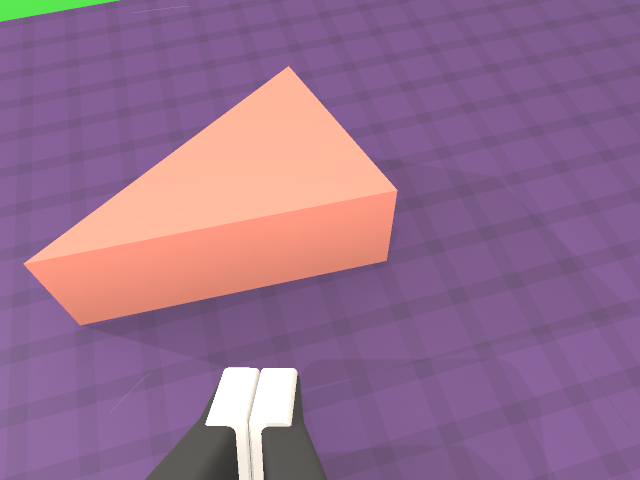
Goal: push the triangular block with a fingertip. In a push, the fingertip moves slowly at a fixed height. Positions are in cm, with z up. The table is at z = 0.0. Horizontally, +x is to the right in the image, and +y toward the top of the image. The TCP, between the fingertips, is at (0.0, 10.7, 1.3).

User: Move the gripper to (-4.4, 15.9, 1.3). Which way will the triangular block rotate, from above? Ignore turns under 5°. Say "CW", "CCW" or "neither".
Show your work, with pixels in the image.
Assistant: The push goes from (262, 410) to (131, 242).
In the image, it goes mostly up.
The center of mass is at (252, 204). Projected to the push's height, it's at (254, 213).
The push's line passes left of the center of mass.
Pushing up, left of the center of mass, turns it clockwise.
Answer: CW

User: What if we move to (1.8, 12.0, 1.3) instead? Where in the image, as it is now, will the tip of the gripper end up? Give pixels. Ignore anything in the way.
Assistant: (334, 359)
